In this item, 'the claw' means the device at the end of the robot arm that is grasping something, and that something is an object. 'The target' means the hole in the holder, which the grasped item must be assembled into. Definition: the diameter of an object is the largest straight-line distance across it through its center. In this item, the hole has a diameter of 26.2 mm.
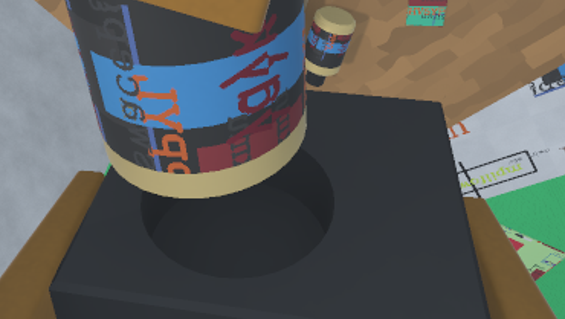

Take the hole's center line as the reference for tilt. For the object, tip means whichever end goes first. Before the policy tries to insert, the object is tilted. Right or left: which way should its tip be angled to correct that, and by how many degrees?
Left, 4.1 degrees
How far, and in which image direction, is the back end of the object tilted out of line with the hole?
4.1° to the left
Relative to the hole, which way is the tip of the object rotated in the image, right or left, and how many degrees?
Right, 4.1 degrees
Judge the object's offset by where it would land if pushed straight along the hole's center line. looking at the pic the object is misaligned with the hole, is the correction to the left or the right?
to the right
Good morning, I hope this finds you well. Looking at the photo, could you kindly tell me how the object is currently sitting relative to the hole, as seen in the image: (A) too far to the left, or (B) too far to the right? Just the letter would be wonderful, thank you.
A
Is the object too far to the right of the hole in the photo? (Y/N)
N
